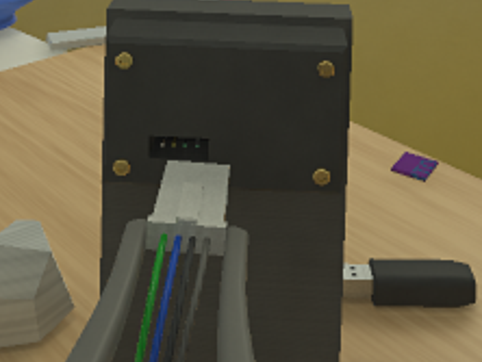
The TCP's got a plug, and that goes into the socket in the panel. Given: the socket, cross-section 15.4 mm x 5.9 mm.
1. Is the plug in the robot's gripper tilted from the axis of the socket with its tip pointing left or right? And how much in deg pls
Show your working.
Tip at x=198, y=173
20 mm back along its center line: x=188, y=222
If it were straight, that would be at x=188, y=222
The difference has a component of 0.0 px left
At about 4.64 px/mm, that's 0.0 / 4.64 = 0.0 mm
Its rear end leans asin(0.0 / 20) = 0° that way
=> 0°
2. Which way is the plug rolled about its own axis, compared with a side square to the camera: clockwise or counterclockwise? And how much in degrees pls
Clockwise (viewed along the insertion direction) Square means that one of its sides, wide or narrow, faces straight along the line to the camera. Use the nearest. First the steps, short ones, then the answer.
Across its tip, its midline runs from x=167, y=170 to x=229, y=175
Square to the camera, that would run from x=167, y=167 to x=228, y=179
So it's rolled about 7° counterclockwise
=> 7° counterclockwise
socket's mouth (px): x=178, y=148
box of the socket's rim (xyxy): [148, 135, 209, 161]
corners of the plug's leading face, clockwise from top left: x=168, y=159, x=229, y=164, x=228, y=186, x=166, y=181
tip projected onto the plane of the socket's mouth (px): x=202, y=148
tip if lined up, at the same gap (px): x=172, y=172
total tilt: 0°
